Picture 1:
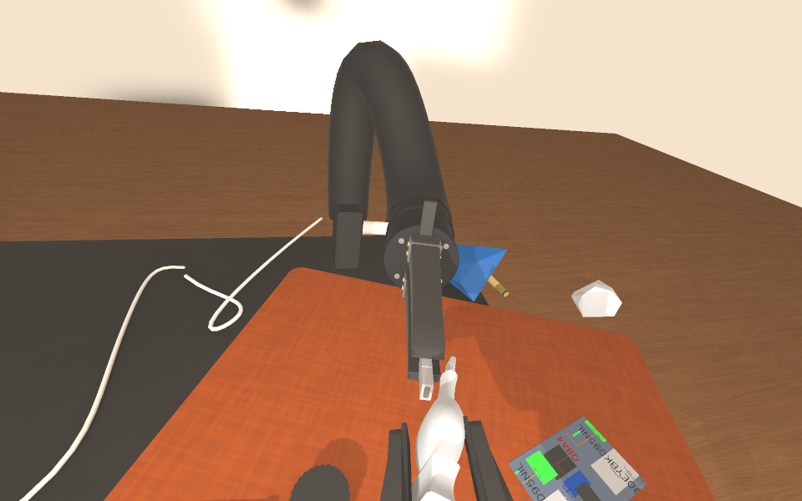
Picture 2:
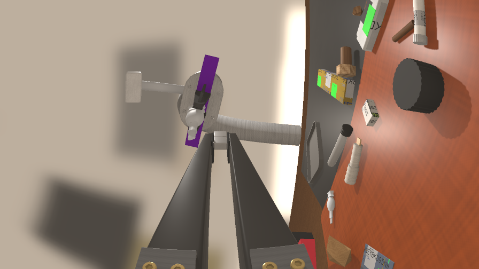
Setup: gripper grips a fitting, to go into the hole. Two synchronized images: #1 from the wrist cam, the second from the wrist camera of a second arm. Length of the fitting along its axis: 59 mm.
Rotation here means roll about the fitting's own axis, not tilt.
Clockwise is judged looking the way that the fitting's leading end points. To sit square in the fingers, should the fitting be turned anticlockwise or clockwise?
Anticlockwise

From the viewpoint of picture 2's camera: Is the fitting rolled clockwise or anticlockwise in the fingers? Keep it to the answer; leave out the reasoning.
Anticlockwise

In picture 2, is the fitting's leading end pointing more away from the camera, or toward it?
Toward

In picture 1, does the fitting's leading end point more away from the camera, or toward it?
Away

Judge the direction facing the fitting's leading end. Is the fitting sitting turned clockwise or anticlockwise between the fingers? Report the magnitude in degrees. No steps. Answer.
30° anticlockwise

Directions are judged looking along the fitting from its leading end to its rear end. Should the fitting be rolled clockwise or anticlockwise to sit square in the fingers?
Clockwise
